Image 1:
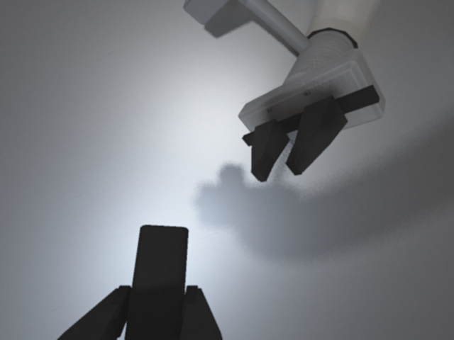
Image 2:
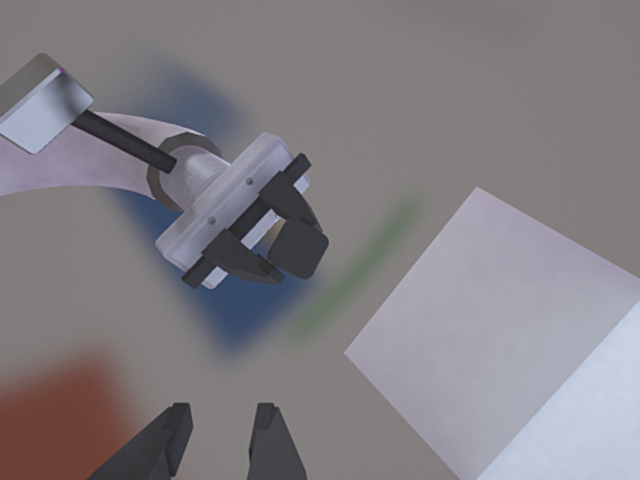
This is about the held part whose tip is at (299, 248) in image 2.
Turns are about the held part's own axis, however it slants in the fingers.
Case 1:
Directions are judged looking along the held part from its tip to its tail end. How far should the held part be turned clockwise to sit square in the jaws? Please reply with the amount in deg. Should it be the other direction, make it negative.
13
